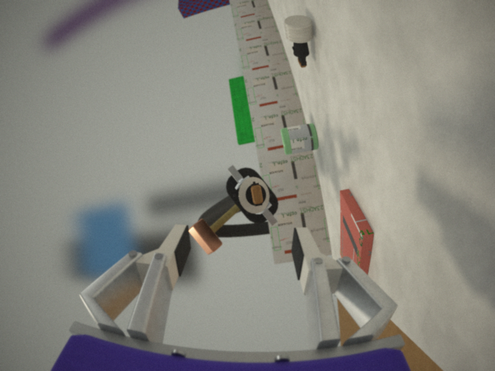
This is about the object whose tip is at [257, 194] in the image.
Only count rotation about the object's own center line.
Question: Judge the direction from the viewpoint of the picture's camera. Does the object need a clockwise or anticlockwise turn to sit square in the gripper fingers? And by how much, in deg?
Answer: anticlockwise, 28.6°
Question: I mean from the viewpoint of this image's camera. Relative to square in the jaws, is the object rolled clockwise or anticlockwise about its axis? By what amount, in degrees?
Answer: clockwise, 28.6°
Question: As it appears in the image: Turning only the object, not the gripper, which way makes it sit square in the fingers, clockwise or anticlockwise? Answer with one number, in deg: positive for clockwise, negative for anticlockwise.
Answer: -28.6
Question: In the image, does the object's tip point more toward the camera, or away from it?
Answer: toward
